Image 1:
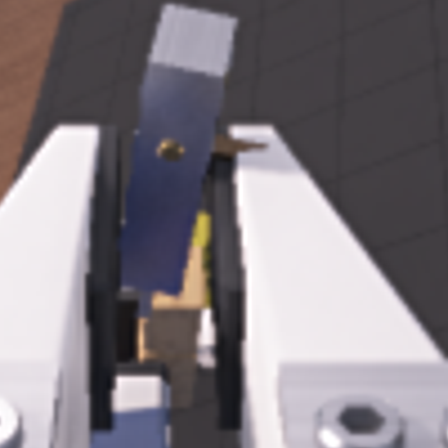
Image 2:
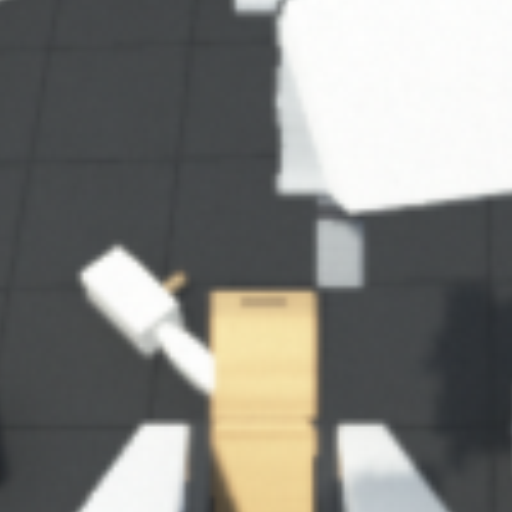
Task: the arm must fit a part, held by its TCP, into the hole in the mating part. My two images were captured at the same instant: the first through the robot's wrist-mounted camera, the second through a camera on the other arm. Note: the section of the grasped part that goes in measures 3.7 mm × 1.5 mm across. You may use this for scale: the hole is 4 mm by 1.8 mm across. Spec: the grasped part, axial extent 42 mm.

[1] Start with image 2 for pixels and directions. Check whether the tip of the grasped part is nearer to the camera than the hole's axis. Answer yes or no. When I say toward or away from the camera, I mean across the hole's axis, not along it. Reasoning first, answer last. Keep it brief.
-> Image 2: tip at (340, 285), hole at (263, 302)
Image 1: tip at (145, 306), hole at (174, 275)
Let g be the gap along the axis, d the offset away from image 2's camera, and s the offset to the right in image 2
s ≈ 6.9 mm
In image 2 it looks 1.5 mm out along the axis: 0.95 g + 0.31 d - 0.01 s = 1.5
In image 1 it looks -3.0 mm across the axis (right is positive): 1.0 d + 0.06 s = -3.0
Solving: g = 2.8 mm, d = -3.4 mm
=> yes
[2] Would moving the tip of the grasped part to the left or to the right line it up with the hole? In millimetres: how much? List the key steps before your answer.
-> Tip at (340, 285), hole at (263, 302)
Gap along the axis ≈ 2.8 mm
Pushed straight in, it lands at (340, 315)
Its miss has a component of 76.8 px to the right
Scale that way ≈ 11.14 px/mm
Offset = 76.8 / 11.14 = 6.9 mm
=> 6.9 mm left
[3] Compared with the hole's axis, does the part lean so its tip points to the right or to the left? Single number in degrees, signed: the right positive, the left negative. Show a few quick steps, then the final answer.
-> Tip at (340, 285)
10 mm back along its center line: (340, 170)
If it were straight, that would be at (343, 172)
The difference has a component of 2.9 px to the left
At about 11.75 px/mm, that's 2.9 / 11.75 = 0.2 mm
Its back end leans asin(0.2 / 10) = 1° that way, so its tip points to the right
=> 1
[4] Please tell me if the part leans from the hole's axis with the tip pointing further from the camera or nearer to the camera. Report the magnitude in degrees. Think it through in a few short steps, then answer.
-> If it were straight, the part would be seen about 72° from end-on
It's seen about 76° from end-on
Its back end leans 76 - 72 = 4° further from the camera, so its tip points nearer to the camera
=> 4° nearer
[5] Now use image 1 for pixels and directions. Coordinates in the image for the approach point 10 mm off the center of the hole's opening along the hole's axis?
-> (179, 223)
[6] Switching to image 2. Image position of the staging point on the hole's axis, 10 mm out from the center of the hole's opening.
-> (263, 194)
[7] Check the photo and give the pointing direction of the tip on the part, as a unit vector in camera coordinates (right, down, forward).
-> [0.02, 0.93, 0.36]
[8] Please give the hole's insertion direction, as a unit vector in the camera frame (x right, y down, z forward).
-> [0.00, 0.91, 0.42]
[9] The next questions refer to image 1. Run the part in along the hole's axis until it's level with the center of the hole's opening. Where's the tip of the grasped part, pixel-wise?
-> (144, 320)
